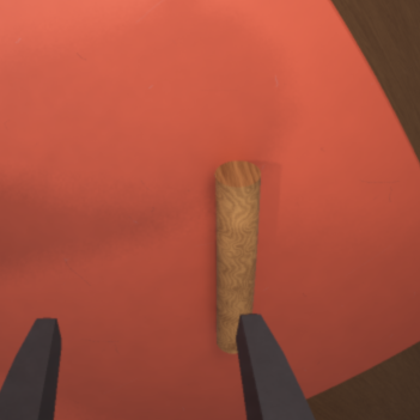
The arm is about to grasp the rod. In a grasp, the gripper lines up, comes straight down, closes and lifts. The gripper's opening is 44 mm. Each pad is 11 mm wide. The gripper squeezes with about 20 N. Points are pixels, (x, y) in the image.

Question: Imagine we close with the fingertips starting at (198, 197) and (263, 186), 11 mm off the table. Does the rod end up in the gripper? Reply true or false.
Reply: true
